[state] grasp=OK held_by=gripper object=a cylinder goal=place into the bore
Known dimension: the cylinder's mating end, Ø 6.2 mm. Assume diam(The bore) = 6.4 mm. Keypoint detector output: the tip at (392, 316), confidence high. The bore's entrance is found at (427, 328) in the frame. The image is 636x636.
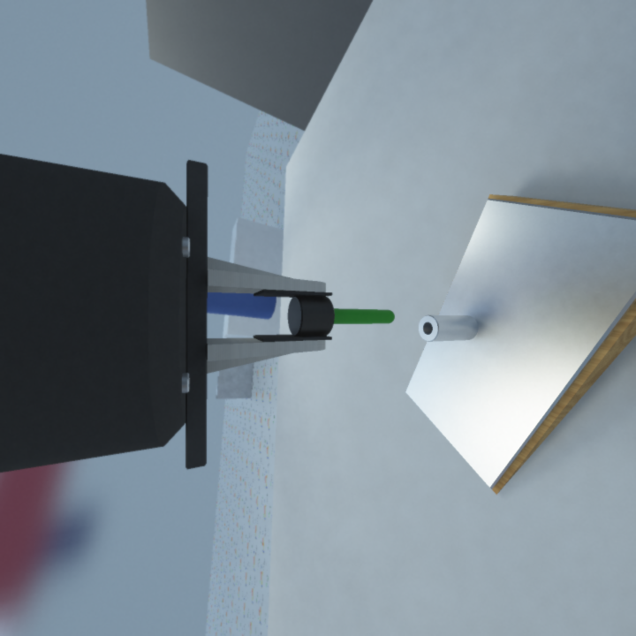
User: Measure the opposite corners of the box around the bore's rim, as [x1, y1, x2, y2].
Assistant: [422, 321, 432, 334]
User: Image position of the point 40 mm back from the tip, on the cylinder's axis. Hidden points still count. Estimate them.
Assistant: (308, 316)
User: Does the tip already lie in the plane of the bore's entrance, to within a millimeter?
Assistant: no
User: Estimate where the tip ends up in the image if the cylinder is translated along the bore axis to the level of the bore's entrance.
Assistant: (437, 317)
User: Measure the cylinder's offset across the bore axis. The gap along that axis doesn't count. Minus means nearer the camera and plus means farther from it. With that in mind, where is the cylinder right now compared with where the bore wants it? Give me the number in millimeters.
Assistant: -6 mm
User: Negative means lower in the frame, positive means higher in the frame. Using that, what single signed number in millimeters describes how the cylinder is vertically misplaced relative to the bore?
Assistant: +5 mm
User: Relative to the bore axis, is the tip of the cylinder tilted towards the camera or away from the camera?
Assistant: away
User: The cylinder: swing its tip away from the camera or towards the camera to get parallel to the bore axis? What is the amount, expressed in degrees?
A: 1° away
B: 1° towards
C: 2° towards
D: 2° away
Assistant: C
